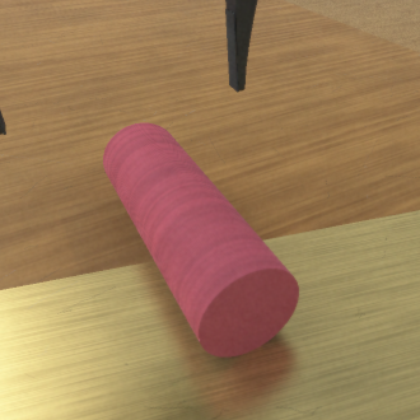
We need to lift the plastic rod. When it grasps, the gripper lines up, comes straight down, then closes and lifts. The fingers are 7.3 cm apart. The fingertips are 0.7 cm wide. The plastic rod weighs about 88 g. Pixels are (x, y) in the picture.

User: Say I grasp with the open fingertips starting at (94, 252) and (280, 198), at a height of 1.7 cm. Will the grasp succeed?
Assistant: Yes
